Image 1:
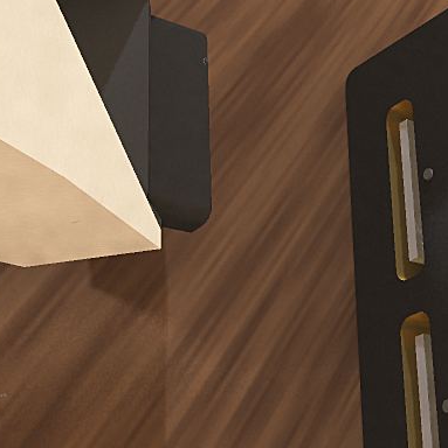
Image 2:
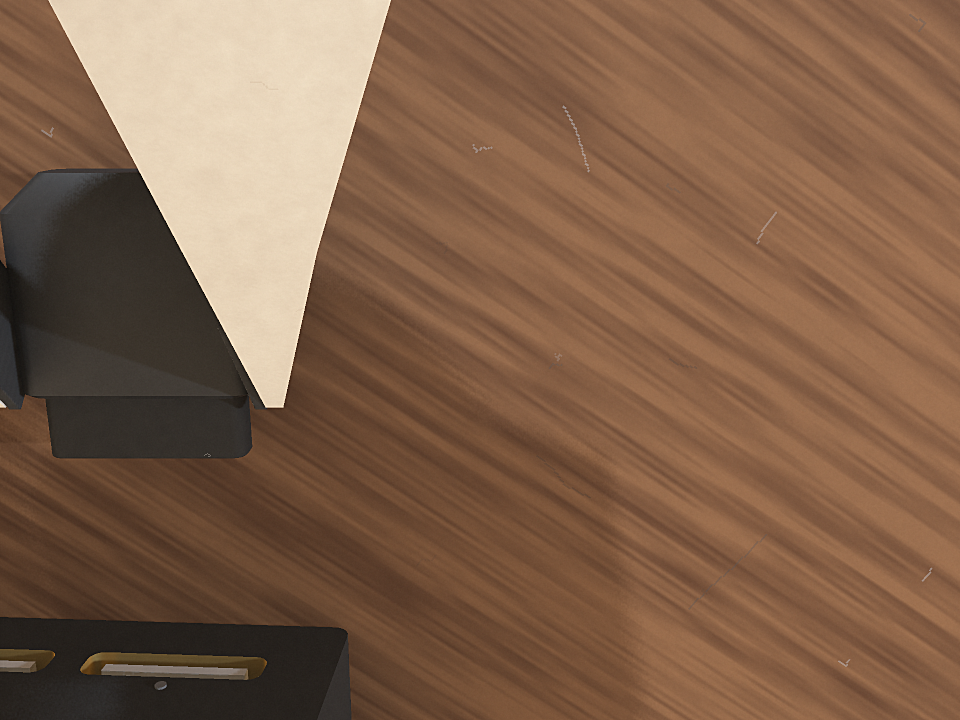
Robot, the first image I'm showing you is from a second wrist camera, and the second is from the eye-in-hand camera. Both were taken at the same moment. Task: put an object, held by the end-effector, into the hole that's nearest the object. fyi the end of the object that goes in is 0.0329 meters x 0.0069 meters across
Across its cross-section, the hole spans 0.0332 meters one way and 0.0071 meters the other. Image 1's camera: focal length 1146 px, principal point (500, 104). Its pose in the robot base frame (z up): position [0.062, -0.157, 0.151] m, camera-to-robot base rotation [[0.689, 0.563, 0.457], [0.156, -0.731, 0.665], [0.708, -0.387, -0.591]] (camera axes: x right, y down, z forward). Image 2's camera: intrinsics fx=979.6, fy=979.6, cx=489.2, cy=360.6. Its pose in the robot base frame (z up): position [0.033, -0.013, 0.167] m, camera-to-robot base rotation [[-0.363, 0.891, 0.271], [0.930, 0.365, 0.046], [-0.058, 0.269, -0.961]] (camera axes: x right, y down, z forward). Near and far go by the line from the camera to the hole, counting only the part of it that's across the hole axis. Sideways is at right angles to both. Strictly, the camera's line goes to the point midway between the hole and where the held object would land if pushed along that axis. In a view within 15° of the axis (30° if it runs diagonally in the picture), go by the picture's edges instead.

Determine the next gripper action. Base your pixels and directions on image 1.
Twist the object 3 degrees clockwise, as seen from its back end. Then guide it straight in.
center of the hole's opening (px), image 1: (404, 187)
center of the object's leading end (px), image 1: (197, 129)
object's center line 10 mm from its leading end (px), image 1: (137, 112)
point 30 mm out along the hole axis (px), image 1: (260, 147)
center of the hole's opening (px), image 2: (174, 665)
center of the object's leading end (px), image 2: (153, 451)
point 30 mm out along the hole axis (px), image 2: (159, 512)
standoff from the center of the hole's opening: 41.3 mm
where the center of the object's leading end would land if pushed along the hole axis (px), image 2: (174, 665)
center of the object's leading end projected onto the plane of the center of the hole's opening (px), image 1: (404, 186)
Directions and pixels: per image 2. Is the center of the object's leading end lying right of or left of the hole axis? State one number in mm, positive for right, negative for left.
0.1
